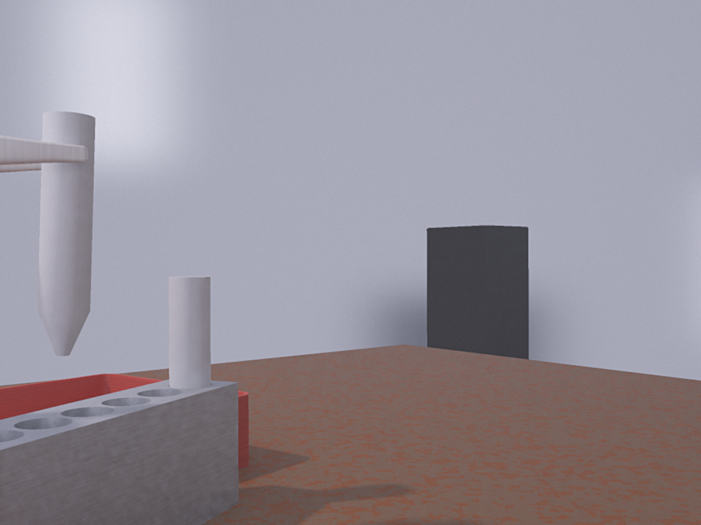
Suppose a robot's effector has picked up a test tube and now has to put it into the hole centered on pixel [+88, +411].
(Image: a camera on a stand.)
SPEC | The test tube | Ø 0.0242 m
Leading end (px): (62, 355)
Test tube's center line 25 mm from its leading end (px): (64, 304)
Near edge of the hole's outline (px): (88, 416)
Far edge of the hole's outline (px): (87, 407)
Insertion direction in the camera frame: [0.00, 1.00, 0.00]
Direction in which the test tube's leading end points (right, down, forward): [-0.02, 1.00, -0.01]
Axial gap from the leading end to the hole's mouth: 28.1 mm
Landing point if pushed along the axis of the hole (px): (63, 412)
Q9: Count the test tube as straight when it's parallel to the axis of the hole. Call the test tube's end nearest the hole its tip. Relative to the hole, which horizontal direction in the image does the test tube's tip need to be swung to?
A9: Right
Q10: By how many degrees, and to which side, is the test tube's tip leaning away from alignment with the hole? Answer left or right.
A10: 2 degrees, left
